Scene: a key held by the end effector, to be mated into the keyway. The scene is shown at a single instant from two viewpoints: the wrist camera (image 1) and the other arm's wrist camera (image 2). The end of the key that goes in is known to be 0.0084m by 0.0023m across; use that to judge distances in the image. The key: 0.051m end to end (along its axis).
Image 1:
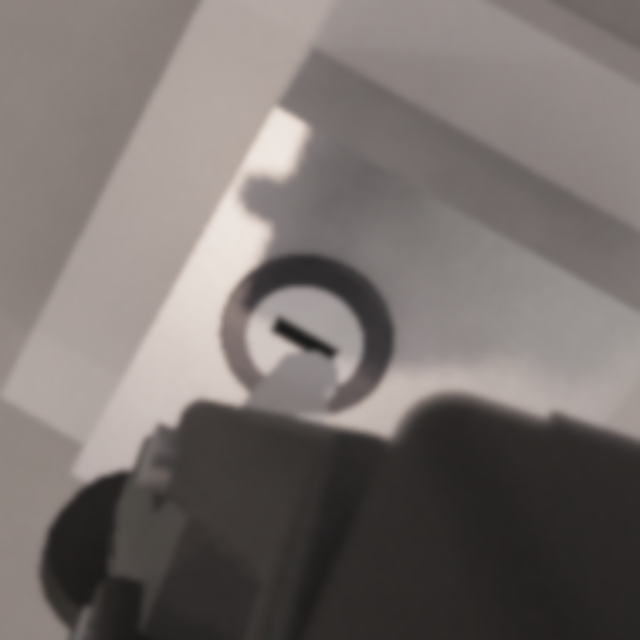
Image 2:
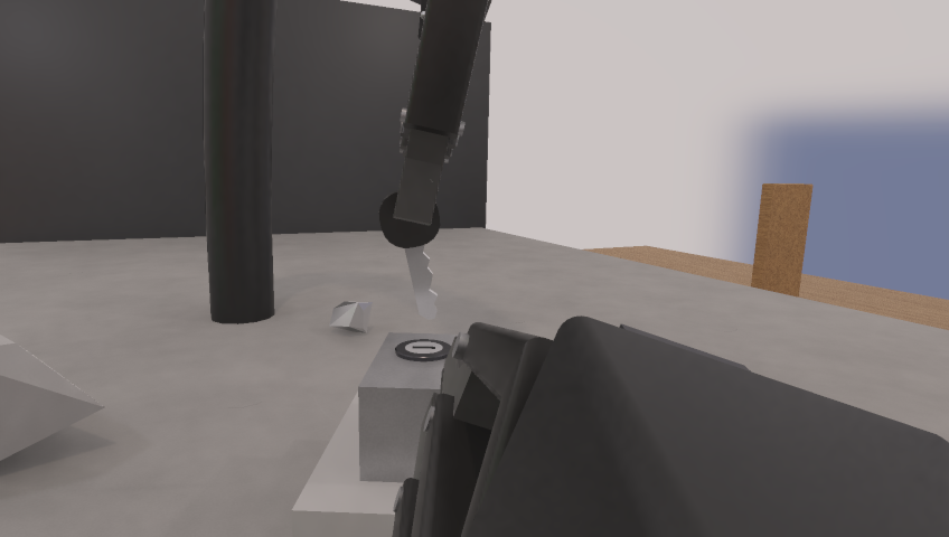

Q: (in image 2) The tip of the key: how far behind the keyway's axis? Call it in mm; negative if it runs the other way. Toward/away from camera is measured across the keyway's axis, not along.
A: +3

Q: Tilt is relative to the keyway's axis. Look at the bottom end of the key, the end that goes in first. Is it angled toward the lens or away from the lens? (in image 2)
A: away

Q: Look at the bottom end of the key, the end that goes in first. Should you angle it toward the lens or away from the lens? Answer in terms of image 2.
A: toward
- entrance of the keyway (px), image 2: (423, 347)
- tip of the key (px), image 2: (431, 318)
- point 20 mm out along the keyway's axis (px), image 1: (278, 414)
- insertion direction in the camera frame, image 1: [0.24, -0.37, 0.90]

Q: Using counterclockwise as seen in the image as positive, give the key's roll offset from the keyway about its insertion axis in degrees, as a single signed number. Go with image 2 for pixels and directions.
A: 8

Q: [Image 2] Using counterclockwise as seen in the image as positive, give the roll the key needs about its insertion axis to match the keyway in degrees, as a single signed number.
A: -8

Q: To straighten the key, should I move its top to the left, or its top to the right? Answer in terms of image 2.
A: Top to the right
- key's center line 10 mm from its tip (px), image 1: (290, 407)
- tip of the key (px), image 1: (324, 365)
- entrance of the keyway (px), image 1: (304, 340)
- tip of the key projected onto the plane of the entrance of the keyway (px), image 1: (335, 328)
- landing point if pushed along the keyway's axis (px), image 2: (431, 344)
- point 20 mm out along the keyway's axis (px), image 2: (424, 296)
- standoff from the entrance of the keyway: 11 mm

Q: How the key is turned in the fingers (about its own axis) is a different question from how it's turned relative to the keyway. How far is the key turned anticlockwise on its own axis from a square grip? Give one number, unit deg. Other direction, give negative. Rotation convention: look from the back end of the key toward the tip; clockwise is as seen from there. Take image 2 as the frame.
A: -4
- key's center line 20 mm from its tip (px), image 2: (421, 270)

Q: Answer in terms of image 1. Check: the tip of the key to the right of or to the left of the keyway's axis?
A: right

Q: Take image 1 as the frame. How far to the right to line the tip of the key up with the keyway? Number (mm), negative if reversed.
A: -3

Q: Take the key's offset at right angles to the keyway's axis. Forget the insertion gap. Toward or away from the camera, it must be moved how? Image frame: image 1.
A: Away from the camera

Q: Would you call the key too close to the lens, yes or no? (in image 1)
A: Yes
